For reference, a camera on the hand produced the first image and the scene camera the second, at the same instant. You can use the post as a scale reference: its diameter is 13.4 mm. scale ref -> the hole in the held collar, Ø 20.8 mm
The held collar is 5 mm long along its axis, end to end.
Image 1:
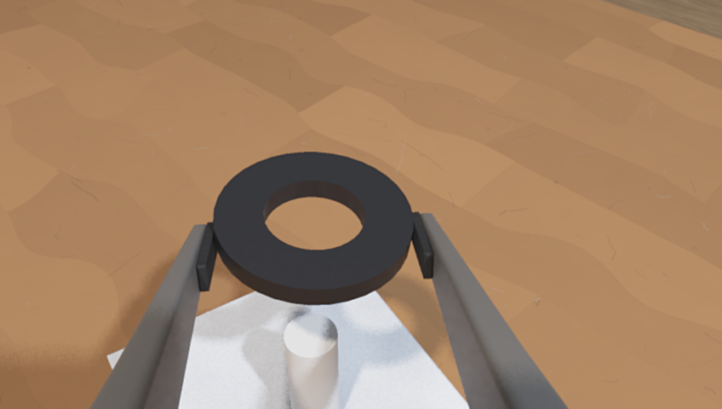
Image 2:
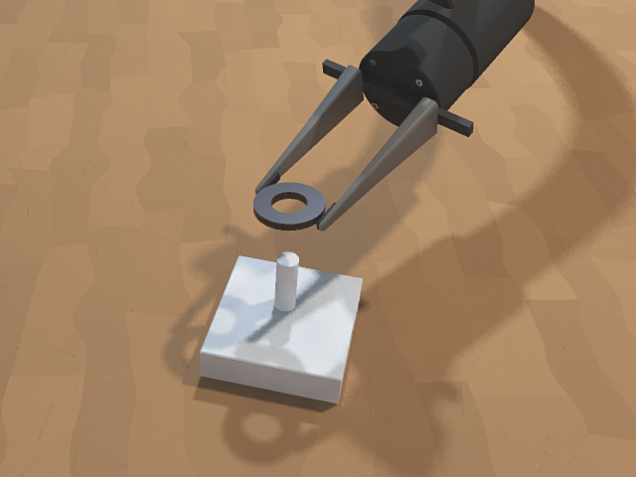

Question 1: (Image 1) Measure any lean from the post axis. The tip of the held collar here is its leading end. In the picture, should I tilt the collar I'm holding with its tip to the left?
No

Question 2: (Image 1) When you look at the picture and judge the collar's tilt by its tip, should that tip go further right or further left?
The tip should go further right.
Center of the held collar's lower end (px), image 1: [313, 230]
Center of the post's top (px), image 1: [310, 334]
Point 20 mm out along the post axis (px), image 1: [307, 281]
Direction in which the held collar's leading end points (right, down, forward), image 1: [-0.09, 0.74, 0.67]
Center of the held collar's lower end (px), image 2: [289, 209]
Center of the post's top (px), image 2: [288, 259]
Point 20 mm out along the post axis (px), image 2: [289, 233]
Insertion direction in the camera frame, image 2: [-0.07, 0.75, 0.65]
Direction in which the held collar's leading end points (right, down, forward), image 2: [-0.01, 0.79, 0.62]
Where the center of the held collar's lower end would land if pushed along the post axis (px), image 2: [286, 257]
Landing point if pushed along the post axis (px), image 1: [319, 336]

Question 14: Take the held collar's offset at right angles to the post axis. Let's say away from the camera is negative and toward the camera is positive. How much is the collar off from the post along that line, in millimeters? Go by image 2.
-2 mm
